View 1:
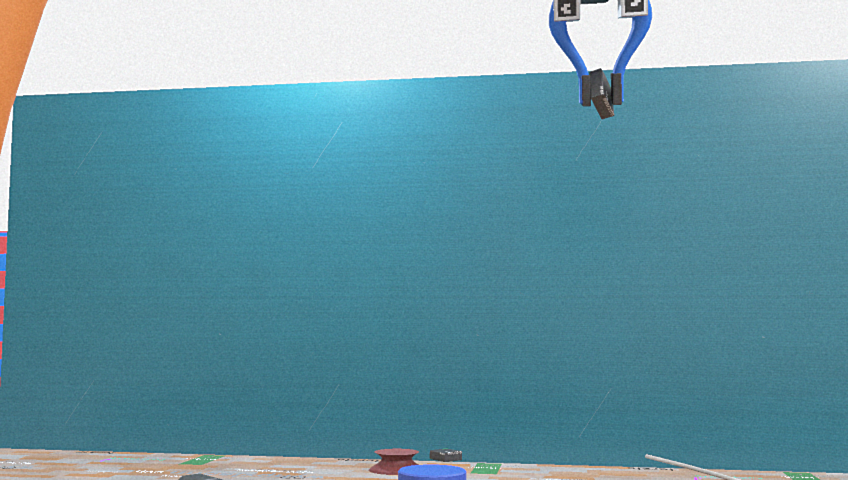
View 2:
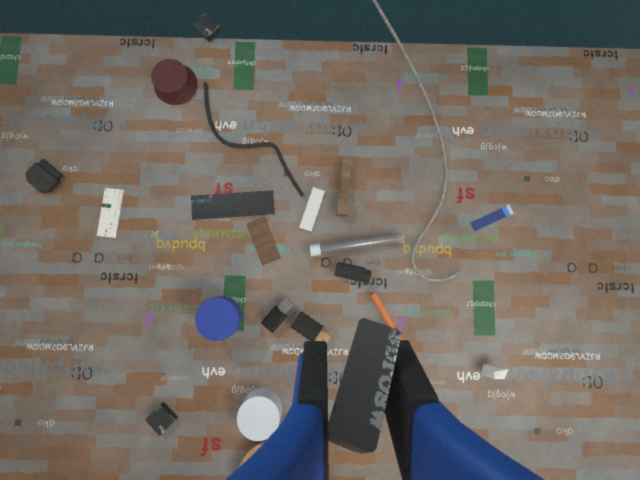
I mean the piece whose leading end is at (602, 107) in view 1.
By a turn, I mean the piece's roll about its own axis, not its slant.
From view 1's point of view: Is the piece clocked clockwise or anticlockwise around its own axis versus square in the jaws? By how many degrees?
anticlockwise, 20 degrees

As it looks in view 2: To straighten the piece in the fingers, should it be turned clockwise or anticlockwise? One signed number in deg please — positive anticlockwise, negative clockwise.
20

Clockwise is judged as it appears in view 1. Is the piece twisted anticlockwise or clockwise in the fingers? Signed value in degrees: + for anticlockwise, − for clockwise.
20
